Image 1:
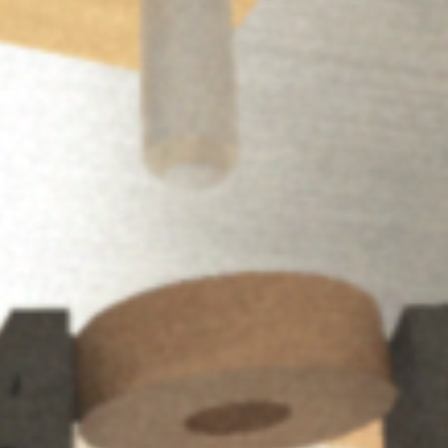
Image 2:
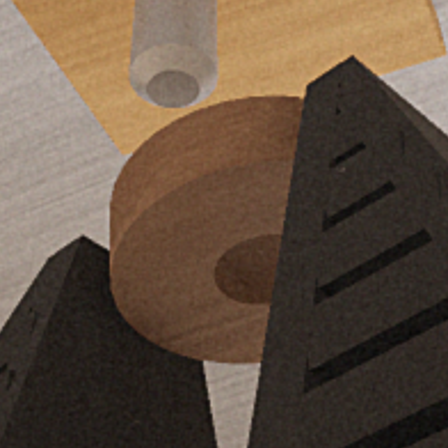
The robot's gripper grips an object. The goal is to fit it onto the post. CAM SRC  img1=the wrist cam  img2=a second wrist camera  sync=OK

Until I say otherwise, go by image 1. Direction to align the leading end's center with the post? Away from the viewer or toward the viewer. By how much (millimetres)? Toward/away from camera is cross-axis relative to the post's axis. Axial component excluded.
Toward, 8 mm
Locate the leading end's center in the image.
(226,330)
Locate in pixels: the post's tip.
(192,177)
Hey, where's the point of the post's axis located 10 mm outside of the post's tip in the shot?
(196,298)
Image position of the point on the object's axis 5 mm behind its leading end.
(234,393)
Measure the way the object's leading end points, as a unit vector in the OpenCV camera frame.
[-0.09, -0.85, 0.51]
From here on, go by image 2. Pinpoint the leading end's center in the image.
(257,202)
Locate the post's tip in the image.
(173,89)
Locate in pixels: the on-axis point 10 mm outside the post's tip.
(170,178)
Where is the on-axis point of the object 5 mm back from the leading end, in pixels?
(264,250)
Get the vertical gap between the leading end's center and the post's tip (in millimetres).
10 mm
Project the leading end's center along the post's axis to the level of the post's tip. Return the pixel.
(253,118)
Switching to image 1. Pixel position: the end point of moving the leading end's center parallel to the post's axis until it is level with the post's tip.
(220,220)
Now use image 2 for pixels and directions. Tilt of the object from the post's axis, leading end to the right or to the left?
Left
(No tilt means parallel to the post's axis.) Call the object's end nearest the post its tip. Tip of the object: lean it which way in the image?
Right
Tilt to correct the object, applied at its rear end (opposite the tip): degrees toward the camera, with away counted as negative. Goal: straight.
-2.1°
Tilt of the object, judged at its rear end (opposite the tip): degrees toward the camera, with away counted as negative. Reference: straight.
2.1°
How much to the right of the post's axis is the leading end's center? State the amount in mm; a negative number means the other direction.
+7
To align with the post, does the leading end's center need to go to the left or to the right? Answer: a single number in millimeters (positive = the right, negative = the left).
-7
